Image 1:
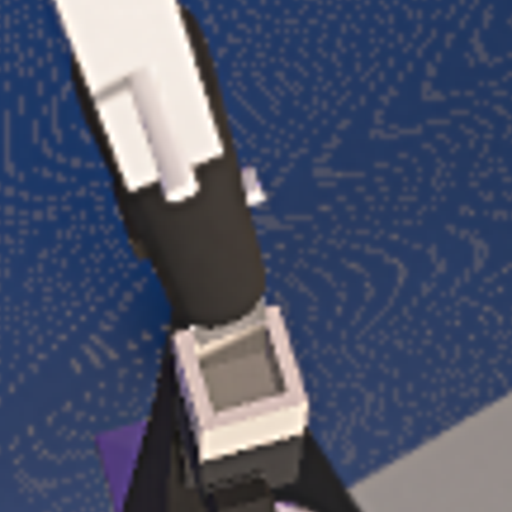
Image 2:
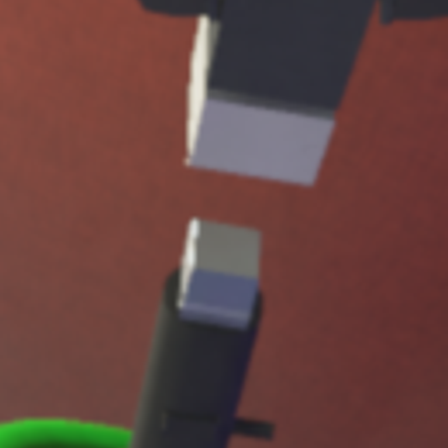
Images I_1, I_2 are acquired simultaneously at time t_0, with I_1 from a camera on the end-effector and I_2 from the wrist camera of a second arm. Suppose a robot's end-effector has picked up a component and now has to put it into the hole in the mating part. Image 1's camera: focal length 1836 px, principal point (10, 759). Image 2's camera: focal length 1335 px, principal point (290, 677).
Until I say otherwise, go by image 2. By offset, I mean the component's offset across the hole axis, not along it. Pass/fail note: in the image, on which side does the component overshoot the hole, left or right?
Right

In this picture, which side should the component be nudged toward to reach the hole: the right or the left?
It should be nudged toward the left.

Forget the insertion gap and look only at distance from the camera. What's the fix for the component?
Move it away from the camera.

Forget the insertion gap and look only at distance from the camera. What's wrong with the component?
Too close to the camera.

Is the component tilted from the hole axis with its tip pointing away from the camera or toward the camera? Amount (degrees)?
Away, 9°
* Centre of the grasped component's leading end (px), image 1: (223, 302)
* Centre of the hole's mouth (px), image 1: (240, 368)
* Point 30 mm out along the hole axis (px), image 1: (247, 225)
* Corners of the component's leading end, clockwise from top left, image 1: (177, 283), (246, 256), (269, 321), (199, 348)
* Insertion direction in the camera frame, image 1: [0.10, 0.20, 0.98]
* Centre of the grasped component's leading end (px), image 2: (226, 248)
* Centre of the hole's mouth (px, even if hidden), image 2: (252, 124)
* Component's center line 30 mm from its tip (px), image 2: (181, 434)
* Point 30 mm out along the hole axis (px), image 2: (200, 315)
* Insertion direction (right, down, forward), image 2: [0.22, -0.31, -0.92]
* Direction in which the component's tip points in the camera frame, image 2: [0.22, -0.45, -0.86]
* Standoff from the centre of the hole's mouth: 15 mm
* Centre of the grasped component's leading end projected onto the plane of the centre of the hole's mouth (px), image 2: (256, 141)
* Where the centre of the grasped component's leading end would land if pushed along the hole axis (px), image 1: (221, 369)

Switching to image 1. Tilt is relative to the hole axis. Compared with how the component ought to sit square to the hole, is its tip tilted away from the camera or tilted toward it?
Away from the camera
